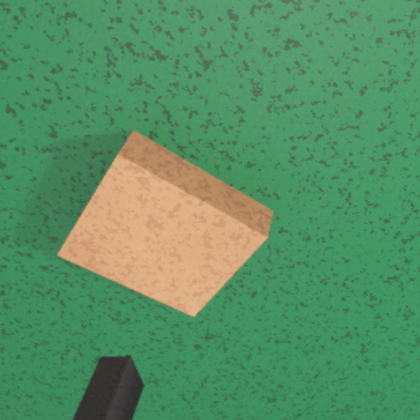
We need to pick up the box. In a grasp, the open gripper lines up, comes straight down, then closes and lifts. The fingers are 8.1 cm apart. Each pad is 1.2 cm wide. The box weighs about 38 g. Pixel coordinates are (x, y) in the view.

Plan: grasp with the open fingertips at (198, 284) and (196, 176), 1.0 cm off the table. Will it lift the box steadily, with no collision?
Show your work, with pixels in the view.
Way in: a finger hits the box at (203, 302).
Answer: No.
